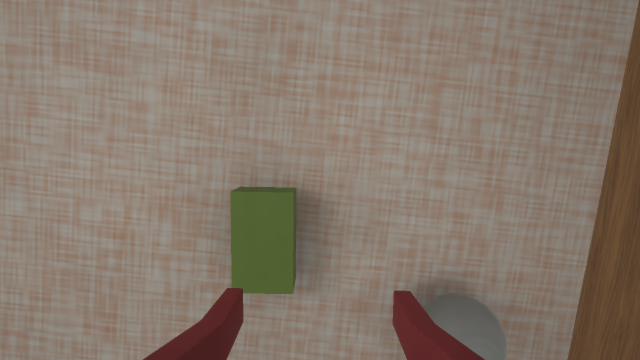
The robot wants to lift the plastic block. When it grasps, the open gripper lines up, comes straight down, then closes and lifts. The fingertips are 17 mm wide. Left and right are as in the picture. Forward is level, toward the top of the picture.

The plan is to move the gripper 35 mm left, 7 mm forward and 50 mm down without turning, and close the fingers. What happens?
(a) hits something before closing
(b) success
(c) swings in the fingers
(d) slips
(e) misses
e

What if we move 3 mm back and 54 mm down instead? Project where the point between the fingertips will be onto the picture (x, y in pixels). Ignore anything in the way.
(318, 268)

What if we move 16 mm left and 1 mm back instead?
(285, 309)
